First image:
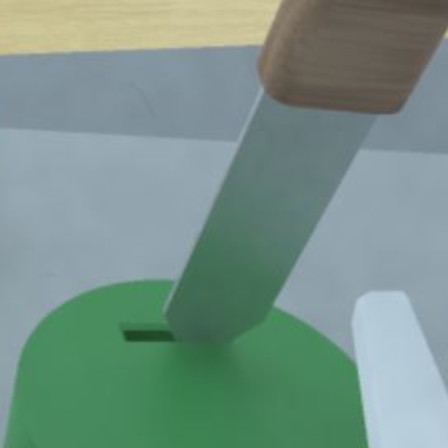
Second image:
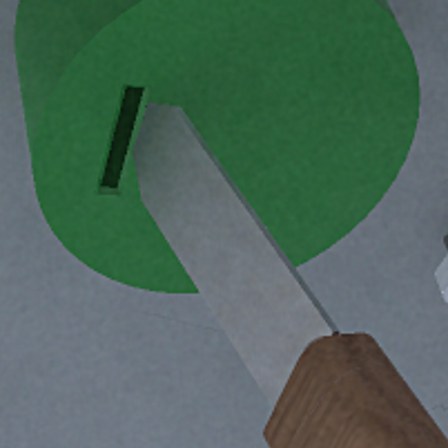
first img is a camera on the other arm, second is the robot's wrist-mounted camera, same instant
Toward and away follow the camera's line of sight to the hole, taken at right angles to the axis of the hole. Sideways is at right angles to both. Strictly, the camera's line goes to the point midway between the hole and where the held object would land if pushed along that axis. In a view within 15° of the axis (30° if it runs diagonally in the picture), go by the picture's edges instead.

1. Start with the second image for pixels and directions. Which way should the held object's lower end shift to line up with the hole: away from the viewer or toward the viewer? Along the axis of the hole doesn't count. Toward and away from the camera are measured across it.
Away
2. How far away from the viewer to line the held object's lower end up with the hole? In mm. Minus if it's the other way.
2.0
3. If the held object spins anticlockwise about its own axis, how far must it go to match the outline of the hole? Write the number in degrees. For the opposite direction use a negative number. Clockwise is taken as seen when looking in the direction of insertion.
3
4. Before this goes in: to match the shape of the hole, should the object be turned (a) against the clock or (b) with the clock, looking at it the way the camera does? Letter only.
a
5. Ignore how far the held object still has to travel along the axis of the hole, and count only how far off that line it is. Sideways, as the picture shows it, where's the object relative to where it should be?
Too far right
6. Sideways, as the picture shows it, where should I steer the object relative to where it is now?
Further left
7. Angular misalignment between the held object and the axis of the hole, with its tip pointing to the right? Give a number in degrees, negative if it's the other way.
-13
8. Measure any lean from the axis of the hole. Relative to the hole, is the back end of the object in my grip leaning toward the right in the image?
Yes
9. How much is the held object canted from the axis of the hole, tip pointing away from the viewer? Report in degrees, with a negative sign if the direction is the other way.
-6
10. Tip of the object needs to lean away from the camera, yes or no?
Yes
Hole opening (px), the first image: x=179, y=332
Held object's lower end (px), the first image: x=200, y=341
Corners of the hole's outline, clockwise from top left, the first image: x=123, y=326, x=229, y=327, x=234, y=339, x=127, y=337
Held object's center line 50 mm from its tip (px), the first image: x=296, y=149
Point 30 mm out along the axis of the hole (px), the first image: x=216, y=194
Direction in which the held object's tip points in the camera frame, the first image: [-0.15, 0.66, 0.74]
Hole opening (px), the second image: x=122, y=141
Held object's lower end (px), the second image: x=141, y=126
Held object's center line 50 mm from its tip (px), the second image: x=273, y=324
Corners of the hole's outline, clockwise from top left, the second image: x=126, y=89, x=145, y=90, x=117, y=191, x=100, y=190
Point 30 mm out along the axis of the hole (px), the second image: x=147, y=255
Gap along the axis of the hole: 0.3 mm
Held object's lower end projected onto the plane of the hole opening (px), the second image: x=141, y=125
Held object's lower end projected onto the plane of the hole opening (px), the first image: x=200, y=342
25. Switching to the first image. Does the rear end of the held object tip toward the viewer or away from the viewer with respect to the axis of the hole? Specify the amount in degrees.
Toward, 13°
